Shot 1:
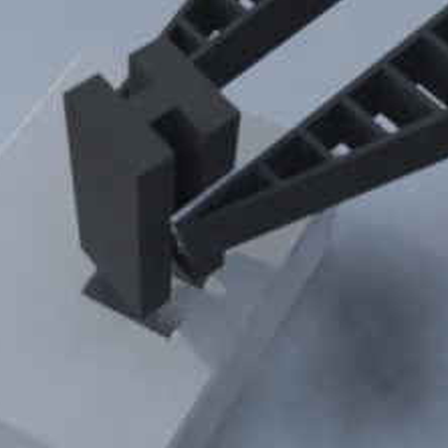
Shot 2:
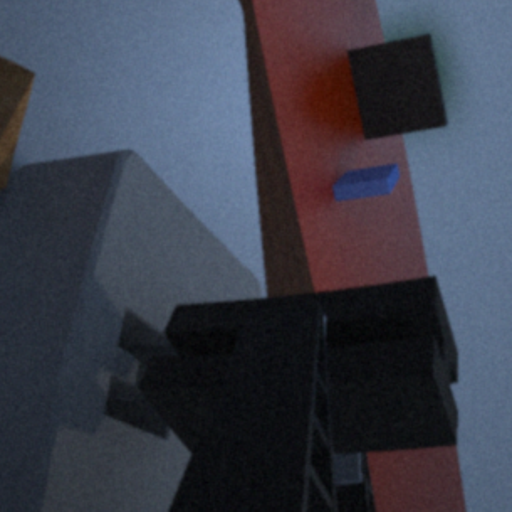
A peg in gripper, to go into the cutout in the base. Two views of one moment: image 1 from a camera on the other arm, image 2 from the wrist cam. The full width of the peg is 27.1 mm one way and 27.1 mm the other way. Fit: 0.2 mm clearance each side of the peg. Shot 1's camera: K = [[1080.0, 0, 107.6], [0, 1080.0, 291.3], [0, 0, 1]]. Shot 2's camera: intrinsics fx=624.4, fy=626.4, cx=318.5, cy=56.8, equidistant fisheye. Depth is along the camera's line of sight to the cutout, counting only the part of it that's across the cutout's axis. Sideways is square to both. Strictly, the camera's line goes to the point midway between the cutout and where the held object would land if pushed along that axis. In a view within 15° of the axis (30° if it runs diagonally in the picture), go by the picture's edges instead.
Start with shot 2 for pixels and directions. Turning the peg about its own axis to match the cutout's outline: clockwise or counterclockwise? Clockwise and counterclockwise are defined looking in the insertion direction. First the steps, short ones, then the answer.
Across its leading end, its midline runs from (165, 422) to (198, 340)
Matched to the cutout, that would run from (176, 431) to (188, 329)
So it's rolled about 22° clockwise
=> counterclockwise

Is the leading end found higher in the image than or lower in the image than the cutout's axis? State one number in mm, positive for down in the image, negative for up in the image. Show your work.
Leading end at (182, 379), cutout at (146, 377)
Gap along the axis ≈ 10.8 mm
Pushed straight in, it lands at (146, 377)
Its miss has a component of 0.1 px up in the image
Scale that way ≈ 3.78 px/mm
Offset = 0.1 / 3.78 = 0.0 mm
=> 0.0

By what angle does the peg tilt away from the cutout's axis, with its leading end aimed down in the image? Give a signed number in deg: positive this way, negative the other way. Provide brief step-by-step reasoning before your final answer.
Leading end at (182, 379)
50 mm back along its center line: (380, 369)
If it were straight, that would be at (381, 377)
The difference has a component of 8.4 px up in the image
At about 4.41 px/mm, that's 8.4 / 4.41 = 1.9 mm
Its back end leans asin(1.9 / 50) = 2° that way, so its leading end points down in the image
=> 2
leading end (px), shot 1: (151, 256)
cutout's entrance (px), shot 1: (151, 277)
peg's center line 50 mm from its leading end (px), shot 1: (151, 144)
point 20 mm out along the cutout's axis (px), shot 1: (151, 237)
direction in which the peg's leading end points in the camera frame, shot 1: [0.04, 0.47, 0.88]
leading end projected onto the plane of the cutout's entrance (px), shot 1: (151, 277)

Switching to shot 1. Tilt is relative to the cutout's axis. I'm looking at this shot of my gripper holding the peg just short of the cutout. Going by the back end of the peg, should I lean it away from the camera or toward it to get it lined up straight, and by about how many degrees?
Away from the camera, 2°

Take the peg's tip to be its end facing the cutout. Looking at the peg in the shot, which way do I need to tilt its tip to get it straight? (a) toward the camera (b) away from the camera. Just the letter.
a
